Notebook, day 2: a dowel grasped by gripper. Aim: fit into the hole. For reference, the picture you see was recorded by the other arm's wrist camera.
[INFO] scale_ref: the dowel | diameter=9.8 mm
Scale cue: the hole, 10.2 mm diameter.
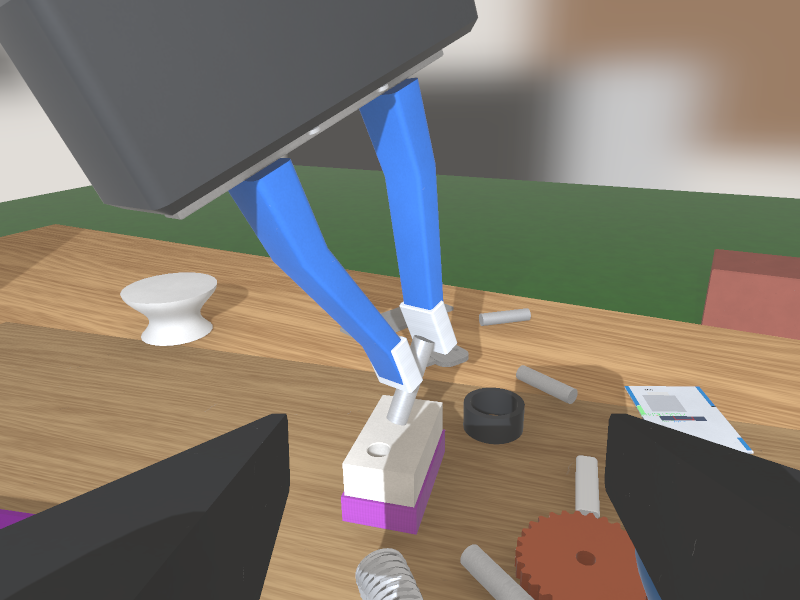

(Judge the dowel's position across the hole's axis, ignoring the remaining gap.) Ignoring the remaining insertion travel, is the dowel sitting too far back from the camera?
Yes.
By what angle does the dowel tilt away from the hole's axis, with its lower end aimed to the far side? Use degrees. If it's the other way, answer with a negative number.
-13.0
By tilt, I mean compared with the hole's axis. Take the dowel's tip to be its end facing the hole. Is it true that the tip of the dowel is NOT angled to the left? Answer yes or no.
no
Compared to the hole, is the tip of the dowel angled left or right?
Left.
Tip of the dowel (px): (396, 420)
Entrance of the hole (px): (378, 449)
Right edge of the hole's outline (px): (389, 449)
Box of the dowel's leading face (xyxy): [386, 415, 406, 425]
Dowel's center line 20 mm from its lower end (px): (410, 380)
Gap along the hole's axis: 9.0 mm
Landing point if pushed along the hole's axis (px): (396, 437)
